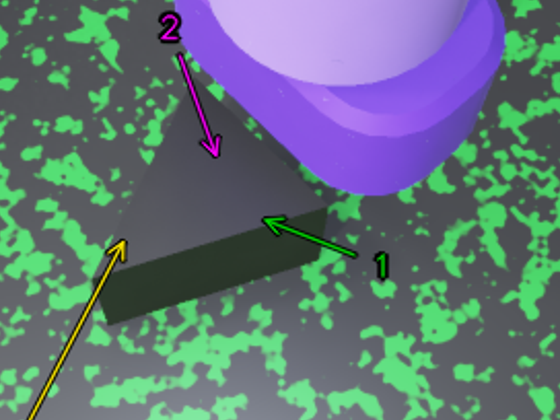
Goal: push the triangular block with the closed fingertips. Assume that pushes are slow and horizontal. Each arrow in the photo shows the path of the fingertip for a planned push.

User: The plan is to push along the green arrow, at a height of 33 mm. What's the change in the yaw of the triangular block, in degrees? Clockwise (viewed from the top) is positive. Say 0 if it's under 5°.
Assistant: -25
